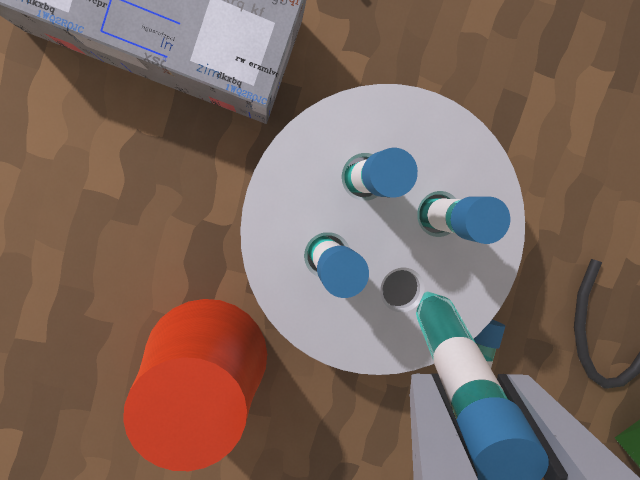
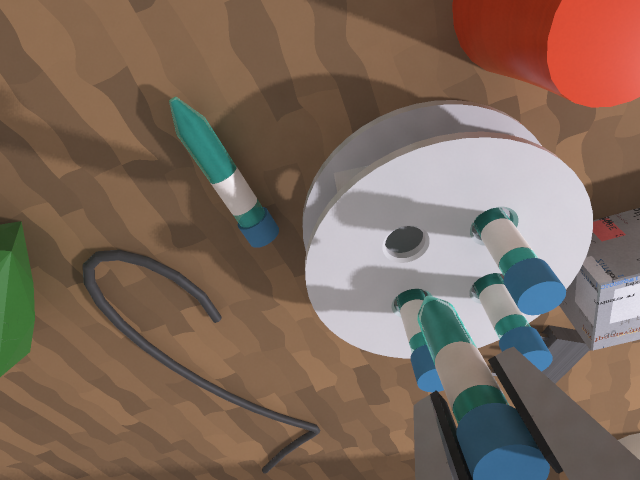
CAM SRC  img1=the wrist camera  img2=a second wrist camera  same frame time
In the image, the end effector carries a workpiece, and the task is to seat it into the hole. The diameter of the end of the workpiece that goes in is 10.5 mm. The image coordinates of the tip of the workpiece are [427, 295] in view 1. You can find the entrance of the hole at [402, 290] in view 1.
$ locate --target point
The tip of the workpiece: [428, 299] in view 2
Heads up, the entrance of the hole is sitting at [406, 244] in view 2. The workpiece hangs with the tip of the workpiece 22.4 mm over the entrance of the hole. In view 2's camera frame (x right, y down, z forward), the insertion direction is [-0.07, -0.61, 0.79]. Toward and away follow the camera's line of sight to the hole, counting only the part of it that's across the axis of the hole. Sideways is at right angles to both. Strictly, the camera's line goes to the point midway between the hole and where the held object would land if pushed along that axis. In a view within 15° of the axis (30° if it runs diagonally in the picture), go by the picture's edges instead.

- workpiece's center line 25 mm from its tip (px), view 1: [451, 346]
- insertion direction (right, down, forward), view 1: [-0.12, -0.11, 0.99]
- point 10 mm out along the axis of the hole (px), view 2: [413, 264]
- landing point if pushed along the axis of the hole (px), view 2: [410, 251]
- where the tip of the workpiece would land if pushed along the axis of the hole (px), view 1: [403, 280]

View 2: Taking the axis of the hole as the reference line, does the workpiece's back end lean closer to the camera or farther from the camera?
closer

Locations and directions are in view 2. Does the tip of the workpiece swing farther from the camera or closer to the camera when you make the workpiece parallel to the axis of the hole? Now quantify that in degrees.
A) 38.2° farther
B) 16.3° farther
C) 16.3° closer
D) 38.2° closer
C

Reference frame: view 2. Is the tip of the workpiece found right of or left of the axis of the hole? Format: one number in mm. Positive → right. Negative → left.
0.7

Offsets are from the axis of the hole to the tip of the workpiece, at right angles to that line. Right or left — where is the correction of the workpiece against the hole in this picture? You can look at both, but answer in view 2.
Left

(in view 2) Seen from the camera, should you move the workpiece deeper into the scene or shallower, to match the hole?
Shallower

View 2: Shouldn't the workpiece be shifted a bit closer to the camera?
Yes
